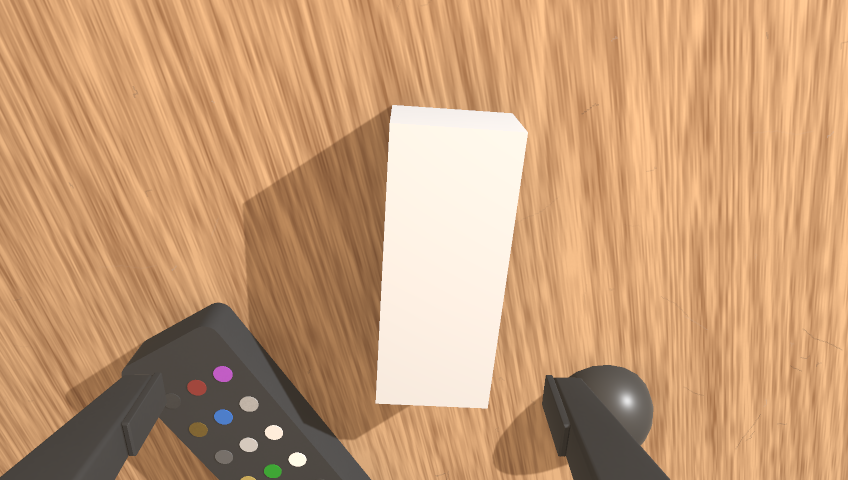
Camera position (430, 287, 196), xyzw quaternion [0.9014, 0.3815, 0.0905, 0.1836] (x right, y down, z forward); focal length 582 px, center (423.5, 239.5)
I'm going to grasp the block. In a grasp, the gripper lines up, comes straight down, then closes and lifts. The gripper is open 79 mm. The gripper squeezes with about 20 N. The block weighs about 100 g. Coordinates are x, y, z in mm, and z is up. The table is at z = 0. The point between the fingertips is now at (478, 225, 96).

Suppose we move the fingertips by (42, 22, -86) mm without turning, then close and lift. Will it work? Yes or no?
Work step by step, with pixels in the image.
Open fingertips: (393, 266) and (613, 269)
Their height above the table: 10 mm
Way in: a finger hits the block at (388, 300).
Answer: No

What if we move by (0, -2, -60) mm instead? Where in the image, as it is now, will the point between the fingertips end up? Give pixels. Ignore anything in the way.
(368, 267)

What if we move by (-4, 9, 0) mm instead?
(370, 350)

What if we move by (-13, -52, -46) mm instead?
(217, 365)

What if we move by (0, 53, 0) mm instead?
(553, 224)

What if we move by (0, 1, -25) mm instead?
(366, 322)

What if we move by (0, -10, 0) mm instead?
(324, 414)
